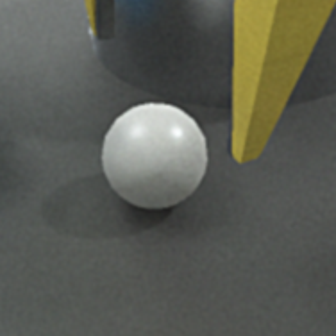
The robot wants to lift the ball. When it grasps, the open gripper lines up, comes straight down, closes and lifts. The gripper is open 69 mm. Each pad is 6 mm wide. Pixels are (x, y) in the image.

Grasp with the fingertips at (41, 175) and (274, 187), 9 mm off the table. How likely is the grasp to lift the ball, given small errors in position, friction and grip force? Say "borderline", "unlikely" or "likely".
likely
